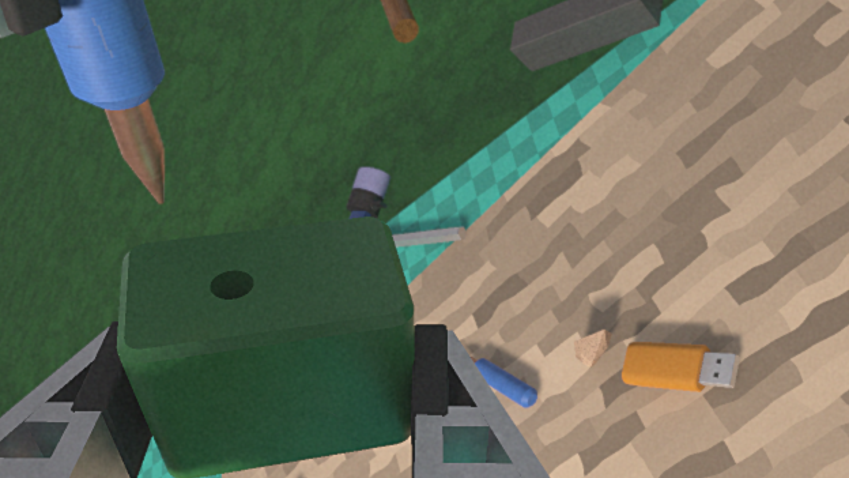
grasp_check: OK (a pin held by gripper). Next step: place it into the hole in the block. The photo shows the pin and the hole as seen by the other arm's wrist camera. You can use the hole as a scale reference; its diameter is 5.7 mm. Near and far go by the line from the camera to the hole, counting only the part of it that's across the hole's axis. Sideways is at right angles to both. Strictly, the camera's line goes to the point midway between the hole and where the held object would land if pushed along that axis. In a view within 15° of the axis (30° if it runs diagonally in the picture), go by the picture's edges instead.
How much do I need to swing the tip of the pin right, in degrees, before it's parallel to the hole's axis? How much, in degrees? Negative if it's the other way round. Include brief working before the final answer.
Tip at [161, 202]
20 mm back along its center line: [104, 40]
If it were straight, that would be at [113, 39]
The difference has a component of 9.6 px left
At about 10.22 px/mm, that's 9.6 / 10.22 = 0.9 mm
Its rear end leans asin(0.9 / 20) = 3° that way, so its tip points right
Final answer: -3

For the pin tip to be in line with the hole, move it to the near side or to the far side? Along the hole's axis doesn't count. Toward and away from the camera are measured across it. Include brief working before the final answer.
Tip at [161, 202], hole at [232, 284]
Gap along the axis ≈ 10.8 mm
Pushed straight in, it lands at [181, 269]
Its miss has a component of 25.3 px to the far side
Scale that way ≈ 4.91 px/mm
Offset = 25.3 / 4.91 = 5.2 mm
Final answer: Near side

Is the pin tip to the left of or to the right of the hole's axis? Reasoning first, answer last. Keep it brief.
Tip at [161, 202], hole at [232, 284]
Gap along the axis ≈ 10.8 mm
Pushed straight in, it lands at [181, 269]
Its miss has a component of 45.3 px left
Scale that way ≈ 7.8 px/mm
Offset = 45.3 / 7.8 = 5.8 mm
Final answer: Left

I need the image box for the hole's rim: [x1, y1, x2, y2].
[210, 270, 253, 299]

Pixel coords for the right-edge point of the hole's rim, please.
[253, 280]

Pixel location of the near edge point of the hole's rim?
[236, 298]

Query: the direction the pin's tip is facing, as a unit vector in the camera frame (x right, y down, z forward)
[0.03, 0.66, 0.75]

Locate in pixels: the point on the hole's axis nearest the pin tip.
[216, 217]

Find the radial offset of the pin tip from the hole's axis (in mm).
7.8 mm
